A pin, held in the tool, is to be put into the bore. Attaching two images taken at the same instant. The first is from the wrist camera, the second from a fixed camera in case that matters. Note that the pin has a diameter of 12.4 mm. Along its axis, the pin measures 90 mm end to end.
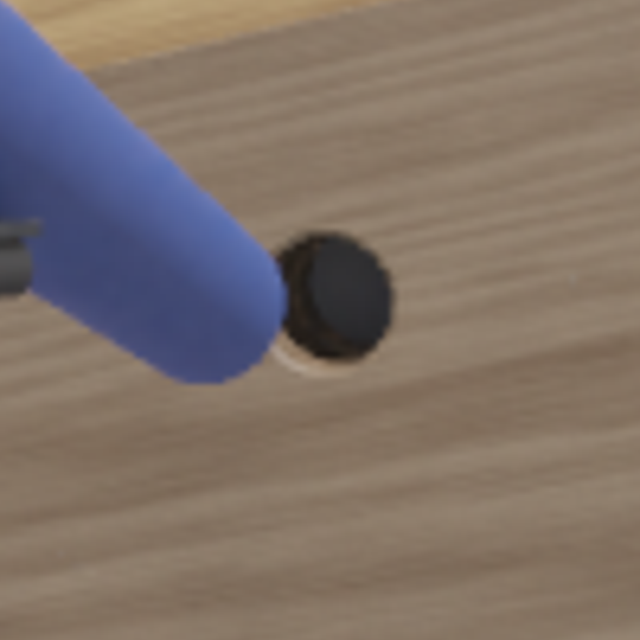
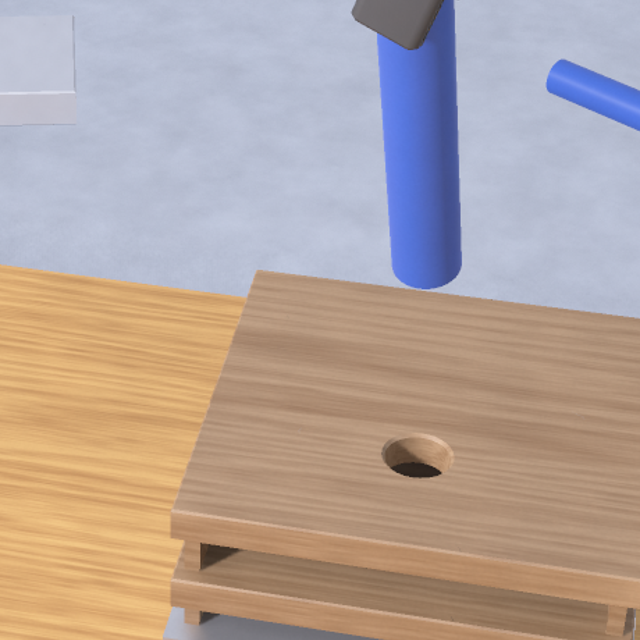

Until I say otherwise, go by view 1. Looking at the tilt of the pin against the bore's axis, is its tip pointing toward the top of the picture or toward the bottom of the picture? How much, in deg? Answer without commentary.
15 deg down
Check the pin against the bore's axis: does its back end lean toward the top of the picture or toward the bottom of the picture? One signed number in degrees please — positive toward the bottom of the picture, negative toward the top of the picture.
-15
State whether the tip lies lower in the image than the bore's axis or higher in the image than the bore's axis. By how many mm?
4.1 mm higher
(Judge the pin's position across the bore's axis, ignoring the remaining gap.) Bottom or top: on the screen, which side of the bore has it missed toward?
top
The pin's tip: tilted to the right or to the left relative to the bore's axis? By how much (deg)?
1 deg left
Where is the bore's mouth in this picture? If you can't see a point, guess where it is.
(324, 303)
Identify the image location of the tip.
(205, 304)
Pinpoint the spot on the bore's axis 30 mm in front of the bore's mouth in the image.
(250, 336)
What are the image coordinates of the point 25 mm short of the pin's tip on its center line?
(122, 240)
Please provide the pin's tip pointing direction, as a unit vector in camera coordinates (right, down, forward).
[0.20, 0.26, 0.94]
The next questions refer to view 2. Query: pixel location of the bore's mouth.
(417, 455)
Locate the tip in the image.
(426, 263)
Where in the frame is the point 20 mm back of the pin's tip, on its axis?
(423, 183)
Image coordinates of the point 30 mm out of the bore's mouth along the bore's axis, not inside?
(429, 326)
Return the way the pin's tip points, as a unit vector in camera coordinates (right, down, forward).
[0.12, 0.66, 0.74]
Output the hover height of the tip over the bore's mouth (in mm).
46.1
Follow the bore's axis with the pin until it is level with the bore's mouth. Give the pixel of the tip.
(409, 466)
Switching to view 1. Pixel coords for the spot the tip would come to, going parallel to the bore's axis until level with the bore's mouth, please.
(327, 260)
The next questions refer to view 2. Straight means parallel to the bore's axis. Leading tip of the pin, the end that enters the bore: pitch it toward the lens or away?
Toward the lens
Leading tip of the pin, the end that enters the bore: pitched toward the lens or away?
Away
